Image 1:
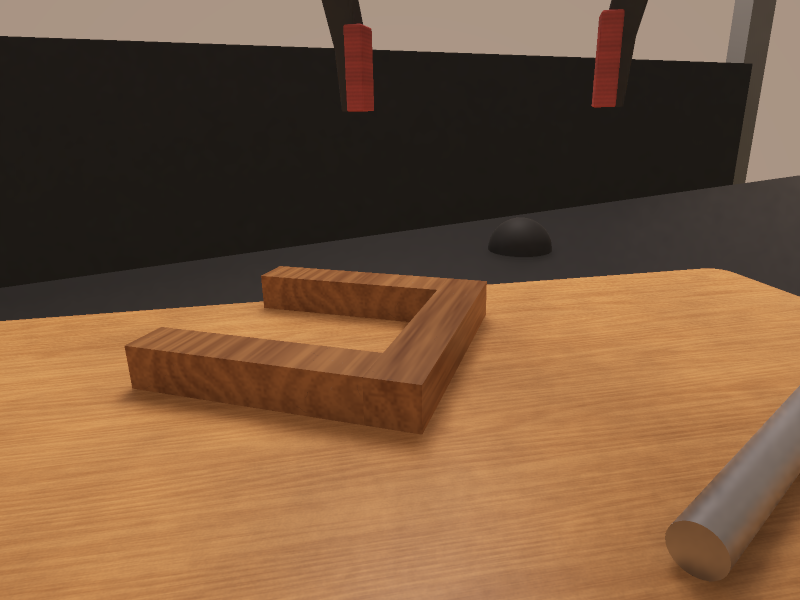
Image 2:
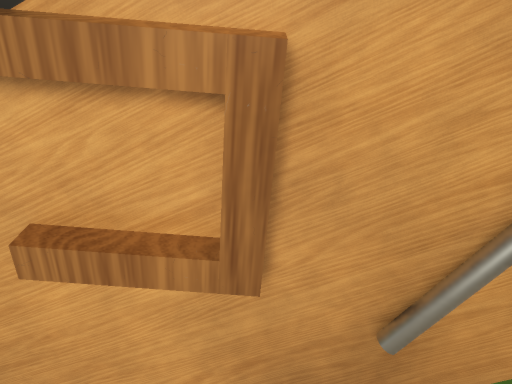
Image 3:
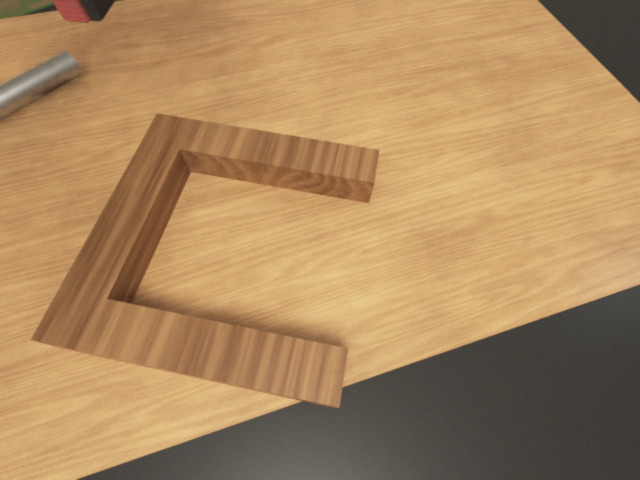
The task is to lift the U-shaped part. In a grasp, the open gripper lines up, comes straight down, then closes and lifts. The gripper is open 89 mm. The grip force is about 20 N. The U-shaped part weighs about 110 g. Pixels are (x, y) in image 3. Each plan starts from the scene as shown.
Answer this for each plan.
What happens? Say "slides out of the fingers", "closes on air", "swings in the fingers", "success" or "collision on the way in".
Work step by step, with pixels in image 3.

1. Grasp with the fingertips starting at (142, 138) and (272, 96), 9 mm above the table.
Way in: clear.
The fingers overlap it by 13 mm from their tips.
They meet a corner or a slope.
That's too steep for friction to hold.
Answer: slides out of the fingers

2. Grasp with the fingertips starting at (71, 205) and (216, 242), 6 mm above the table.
Way in: clear.
The fingers overlap it by 15 mm from their tips.
Width at the pads: 24 mm
Once gripped, the pads press on it head-on.
Weight: about 110 g
Center of mass: (209, 235), 44 mm horizontally from the middle of where it's gripped
The pads can hold that.
Answer: success

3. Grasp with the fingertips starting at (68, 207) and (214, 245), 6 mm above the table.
Way in: clear.
The fingers overlap it by 15 mm from their tips.
Width at the pads: 24 mm
Once gripped, the pads press on it head-on.
Weight: about 110 g
Center of mass: (209, 235), 44 mm horizontally from the middle of where it's gripped
The pads can hold that.
Answer: success

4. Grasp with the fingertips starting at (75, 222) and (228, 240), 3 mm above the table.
Way in: clear.
The fingers overlap it by 18 mm from their tips.
Width at the pads: 24 mm
Once gripped, the pads press on it head-on.
Weight: about 110 g
Center of mass: (209, 235), 44 mm horizontally from the middle of where it's gripped
The pads can hold that.
Answer: success

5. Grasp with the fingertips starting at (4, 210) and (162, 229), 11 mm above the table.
Way in: clear.
The fingers overlap it by 10 mm from their tips.
Width at the pads: 24 mm
Once gripped, the pads press on it head-on.
Weight: about 110 g
Center of mass: (209, 235), 44 mm horizontally from the middle of where it's gripped
The pads can hold that.
Answer: success

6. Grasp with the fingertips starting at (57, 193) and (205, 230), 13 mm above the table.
Way in: clear.
The fingers overlap it by 8 mm from their tips.
Width at the pads: 24 mm
Once gripped, the pads press on it head-on.
Weight: about 110 g
Center of mass: (209, 235), 43 mm horizontally from the middle of where it's gripped
The pads can hold that.
Answer: success
